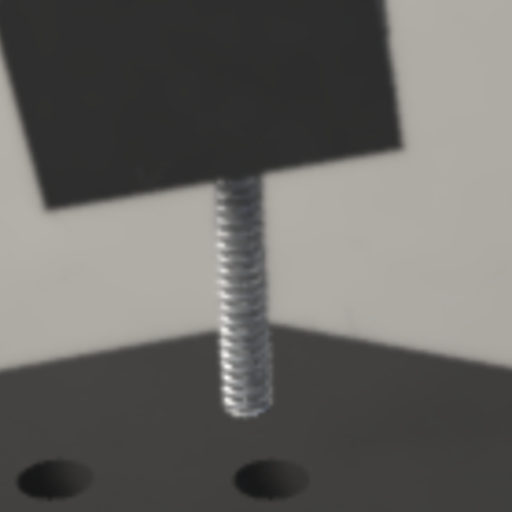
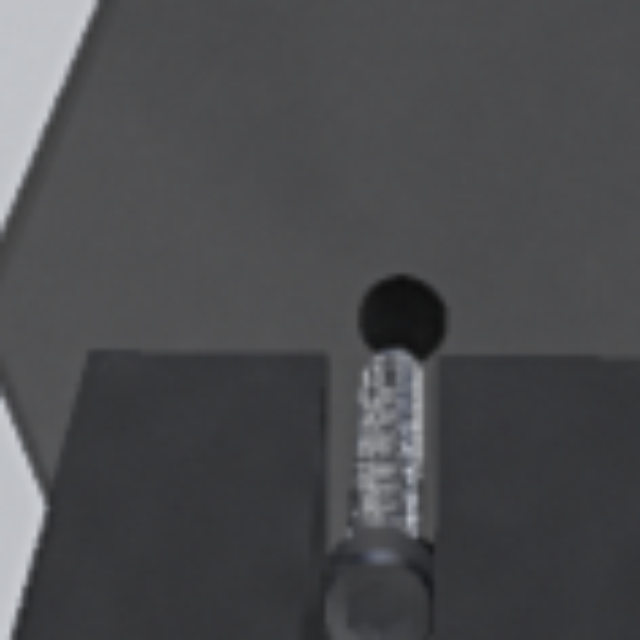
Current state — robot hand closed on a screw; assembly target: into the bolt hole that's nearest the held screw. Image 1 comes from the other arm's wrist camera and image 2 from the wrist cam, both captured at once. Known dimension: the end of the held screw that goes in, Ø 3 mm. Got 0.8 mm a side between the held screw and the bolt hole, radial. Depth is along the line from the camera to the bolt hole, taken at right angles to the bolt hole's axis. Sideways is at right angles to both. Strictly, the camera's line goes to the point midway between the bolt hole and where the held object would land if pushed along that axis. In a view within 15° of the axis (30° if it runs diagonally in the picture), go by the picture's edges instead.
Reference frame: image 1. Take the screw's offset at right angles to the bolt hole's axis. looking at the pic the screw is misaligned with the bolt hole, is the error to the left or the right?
to the left

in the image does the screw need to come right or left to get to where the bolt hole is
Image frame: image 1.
right

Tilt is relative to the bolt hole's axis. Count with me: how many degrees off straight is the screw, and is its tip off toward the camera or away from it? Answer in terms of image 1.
6 degrees, away from the camera.

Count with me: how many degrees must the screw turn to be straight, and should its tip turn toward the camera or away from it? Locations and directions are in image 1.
6 degrees, toward the camera.
